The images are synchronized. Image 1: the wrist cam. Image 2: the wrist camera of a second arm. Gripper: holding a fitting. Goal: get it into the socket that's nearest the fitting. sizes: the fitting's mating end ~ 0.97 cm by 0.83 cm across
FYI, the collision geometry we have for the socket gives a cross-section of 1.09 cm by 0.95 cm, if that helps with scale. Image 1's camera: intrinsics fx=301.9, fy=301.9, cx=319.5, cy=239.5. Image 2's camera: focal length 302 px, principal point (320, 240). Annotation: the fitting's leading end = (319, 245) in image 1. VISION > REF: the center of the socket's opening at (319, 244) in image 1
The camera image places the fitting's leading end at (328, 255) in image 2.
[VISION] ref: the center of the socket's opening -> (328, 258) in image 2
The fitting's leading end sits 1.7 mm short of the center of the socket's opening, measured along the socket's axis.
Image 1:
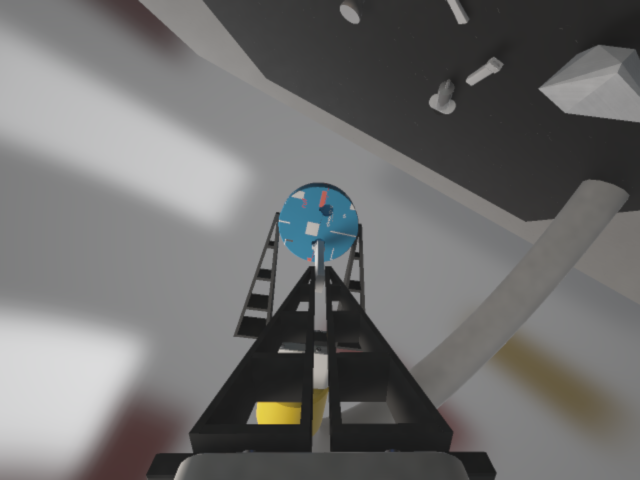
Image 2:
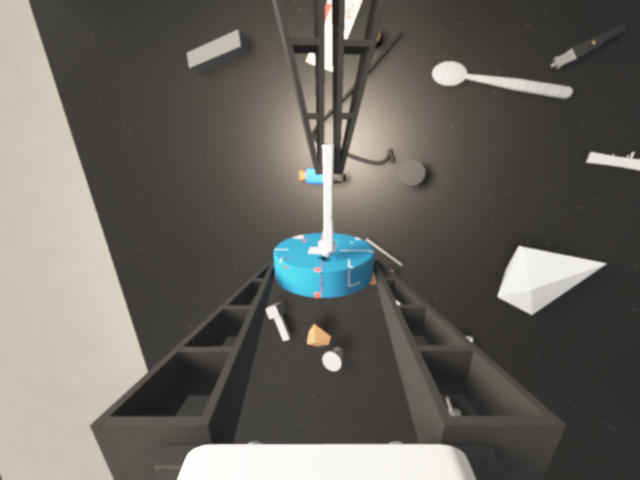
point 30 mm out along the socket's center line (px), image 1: (319, 260)
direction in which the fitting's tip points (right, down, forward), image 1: [0.00, -0.37, 0.93]
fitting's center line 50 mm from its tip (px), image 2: (328, 164)
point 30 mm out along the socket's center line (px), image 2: (328, 206)
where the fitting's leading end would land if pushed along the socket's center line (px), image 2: (328, 258)
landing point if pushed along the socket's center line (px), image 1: (319, 244)

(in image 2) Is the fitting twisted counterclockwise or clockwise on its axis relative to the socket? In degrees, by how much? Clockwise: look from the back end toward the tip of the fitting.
0 degrees
